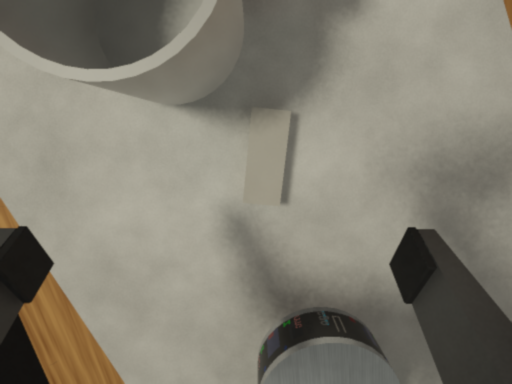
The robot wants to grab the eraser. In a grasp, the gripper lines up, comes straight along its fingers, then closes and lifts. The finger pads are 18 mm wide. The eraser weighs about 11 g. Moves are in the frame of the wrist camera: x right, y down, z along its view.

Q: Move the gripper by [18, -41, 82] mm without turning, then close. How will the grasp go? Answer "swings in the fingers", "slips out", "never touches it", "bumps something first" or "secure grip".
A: secure grip
